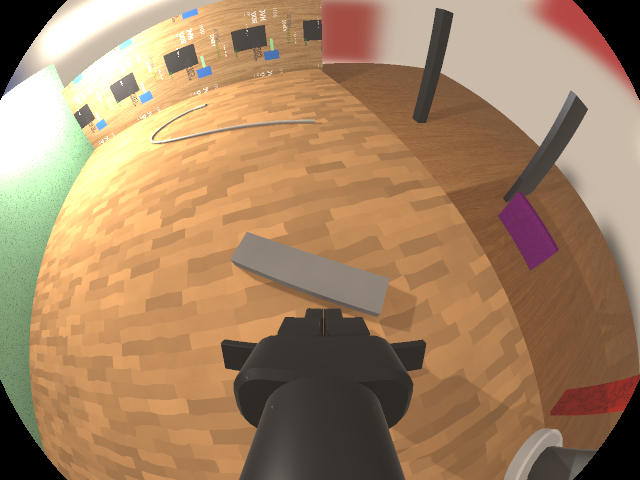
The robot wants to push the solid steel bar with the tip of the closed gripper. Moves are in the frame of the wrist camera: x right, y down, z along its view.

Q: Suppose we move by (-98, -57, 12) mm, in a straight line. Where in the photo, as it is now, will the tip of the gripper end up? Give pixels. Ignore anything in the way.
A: (209, 247)

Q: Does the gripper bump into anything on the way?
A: No.

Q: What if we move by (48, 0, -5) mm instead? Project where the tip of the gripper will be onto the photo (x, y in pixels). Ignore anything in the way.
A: (387, 322)

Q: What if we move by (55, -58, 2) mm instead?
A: (395, 247)
